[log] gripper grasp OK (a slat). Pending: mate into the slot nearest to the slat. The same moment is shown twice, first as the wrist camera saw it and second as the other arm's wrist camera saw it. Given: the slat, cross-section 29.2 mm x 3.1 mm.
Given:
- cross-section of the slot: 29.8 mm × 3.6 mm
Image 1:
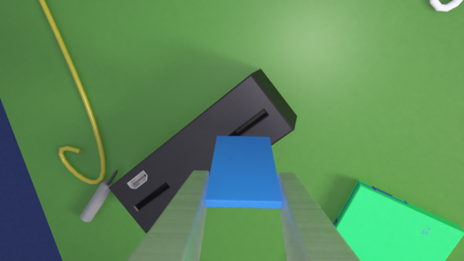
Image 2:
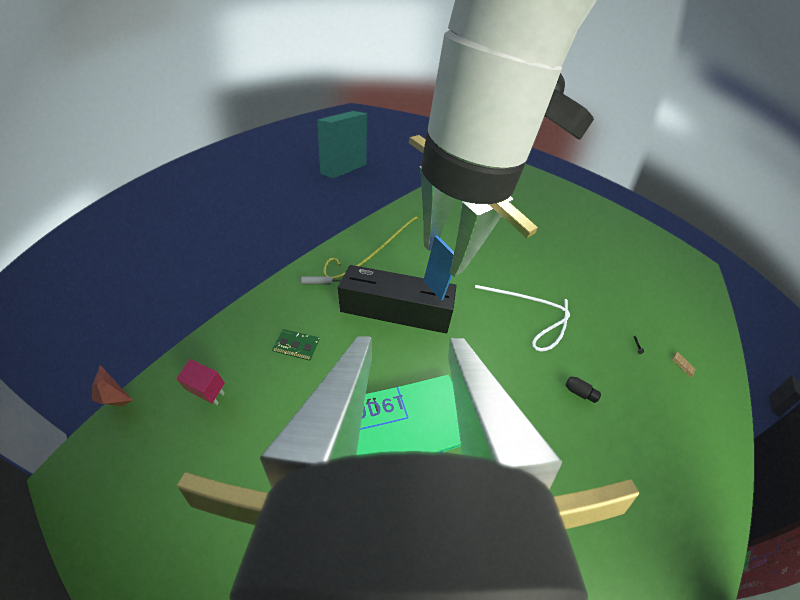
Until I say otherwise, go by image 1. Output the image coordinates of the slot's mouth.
[245, 127]
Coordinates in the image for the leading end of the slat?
[243, 138]
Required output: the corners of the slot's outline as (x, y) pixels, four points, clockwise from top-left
[224, 139], [263, 110], [267, 115], [228, 144]
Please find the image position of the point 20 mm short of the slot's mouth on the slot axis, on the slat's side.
[238, 136]
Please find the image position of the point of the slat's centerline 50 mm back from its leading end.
[243, 182]
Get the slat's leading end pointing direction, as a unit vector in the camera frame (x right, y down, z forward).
[0.03, -0.35, 0.94]
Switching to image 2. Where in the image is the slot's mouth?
[434, 293]
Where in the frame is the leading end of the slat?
[433, 290]
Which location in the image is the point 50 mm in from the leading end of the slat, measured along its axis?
[442, 259]
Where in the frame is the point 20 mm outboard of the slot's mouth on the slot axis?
[437, 279]
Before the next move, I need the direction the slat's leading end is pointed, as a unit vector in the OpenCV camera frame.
[-0.09, 0.53, 0.84]
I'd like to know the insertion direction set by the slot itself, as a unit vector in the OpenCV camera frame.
[-0.06, 0.70, 0.71]
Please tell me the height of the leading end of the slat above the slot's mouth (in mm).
8 mm
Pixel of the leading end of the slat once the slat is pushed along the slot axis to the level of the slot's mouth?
[432, 295]
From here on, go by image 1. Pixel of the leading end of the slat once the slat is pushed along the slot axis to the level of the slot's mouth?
[245, 135]
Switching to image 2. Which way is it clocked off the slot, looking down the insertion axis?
Clockwise
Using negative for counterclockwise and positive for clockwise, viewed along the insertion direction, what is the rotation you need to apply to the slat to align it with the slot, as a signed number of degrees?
-40°
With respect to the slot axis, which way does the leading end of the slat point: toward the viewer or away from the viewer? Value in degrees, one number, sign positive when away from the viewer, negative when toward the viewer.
12
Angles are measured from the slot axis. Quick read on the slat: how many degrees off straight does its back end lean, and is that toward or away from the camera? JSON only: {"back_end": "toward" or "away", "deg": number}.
{"back_end": "toward", "deg": 12}
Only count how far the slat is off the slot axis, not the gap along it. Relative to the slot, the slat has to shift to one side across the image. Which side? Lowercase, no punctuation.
right
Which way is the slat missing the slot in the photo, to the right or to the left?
It's missing it to the left.
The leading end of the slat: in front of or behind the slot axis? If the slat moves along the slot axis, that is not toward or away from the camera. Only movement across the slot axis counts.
in front
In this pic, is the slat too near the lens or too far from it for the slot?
Too near
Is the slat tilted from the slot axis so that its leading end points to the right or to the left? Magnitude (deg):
left, 5 degrees
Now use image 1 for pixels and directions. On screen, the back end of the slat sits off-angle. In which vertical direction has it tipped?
Down
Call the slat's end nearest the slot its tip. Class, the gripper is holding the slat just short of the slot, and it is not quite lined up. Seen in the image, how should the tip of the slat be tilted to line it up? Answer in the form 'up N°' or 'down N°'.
down 6°
